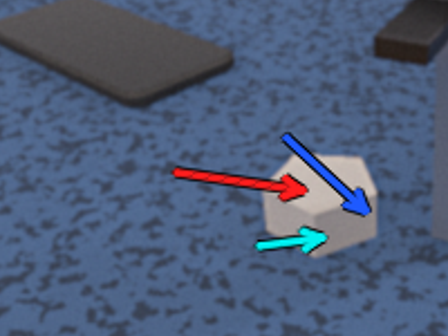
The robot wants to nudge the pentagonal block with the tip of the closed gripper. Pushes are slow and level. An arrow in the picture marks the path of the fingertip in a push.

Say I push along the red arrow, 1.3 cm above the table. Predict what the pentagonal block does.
It slides along with almost no turn.
